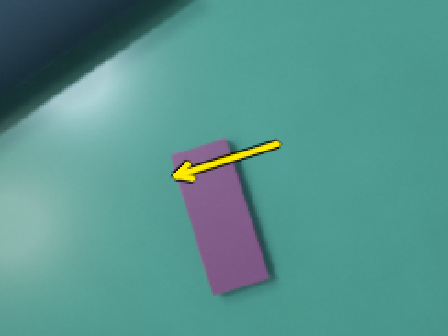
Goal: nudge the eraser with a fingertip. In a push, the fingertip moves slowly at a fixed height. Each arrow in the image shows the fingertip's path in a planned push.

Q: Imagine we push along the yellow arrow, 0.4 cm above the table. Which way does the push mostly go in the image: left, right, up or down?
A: left

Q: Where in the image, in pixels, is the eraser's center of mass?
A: (219, 215)

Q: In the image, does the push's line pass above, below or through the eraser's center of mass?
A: Above it

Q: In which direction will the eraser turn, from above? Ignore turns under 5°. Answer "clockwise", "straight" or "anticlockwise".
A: anticlockwise
